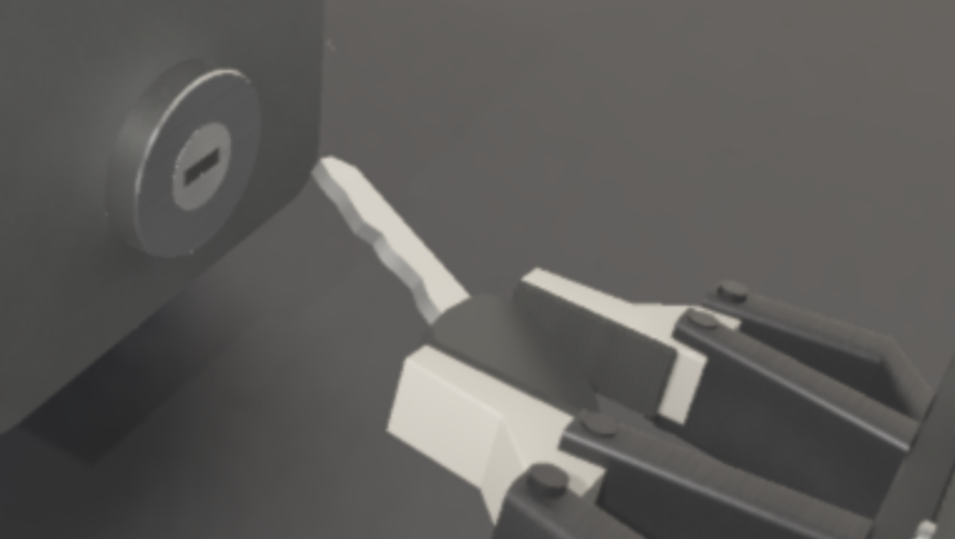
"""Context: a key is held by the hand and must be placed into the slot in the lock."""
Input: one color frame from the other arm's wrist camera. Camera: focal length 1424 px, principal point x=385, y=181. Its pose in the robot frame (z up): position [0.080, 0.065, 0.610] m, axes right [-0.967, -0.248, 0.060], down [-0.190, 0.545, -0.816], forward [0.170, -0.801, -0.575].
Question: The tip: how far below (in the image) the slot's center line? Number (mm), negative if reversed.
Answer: -7.2

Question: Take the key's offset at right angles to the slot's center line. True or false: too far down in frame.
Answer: False

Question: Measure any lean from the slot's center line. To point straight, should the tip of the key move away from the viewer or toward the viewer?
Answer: away

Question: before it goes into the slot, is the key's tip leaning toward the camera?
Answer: yes

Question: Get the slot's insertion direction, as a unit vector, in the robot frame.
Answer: [0.95, -0.31, 0.00]
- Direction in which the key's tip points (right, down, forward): [-0.65, -0.72, 0.25]
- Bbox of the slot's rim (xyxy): [184, 145, 219, 187]
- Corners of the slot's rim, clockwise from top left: x=184, y=171, x=219, y=145, x=219, y=162, x=184, y=187

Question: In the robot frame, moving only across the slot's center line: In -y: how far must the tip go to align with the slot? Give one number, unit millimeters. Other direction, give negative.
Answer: 0.2

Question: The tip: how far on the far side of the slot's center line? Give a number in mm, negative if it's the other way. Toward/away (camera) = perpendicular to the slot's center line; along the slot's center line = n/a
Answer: -6.4

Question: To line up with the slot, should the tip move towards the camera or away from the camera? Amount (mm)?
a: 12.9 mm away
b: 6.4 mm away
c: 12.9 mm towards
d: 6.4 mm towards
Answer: b

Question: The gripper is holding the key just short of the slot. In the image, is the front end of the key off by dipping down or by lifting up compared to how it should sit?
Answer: up

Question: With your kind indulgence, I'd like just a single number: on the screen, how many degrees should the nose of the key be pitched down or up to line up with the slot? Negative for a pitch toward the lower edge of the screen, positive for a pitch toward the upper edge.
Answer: -25°

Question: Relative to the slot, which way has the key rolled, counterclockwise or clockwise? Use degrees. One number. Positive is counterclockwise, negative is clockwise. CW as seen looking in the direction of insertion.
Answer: -15
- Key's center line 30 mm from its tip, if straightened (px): x=503, y=240
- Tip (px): x=320, y=164

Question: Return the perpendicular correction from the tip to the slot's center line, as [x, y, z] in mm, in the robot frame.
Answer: [-0.1, -0.2, -9.6]
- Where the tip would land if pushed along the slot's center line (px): x=200, y=114
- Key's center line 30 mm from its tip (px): x=458, y=320
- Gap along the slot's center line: 21.9 mm
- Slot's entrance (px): x=202, y=166
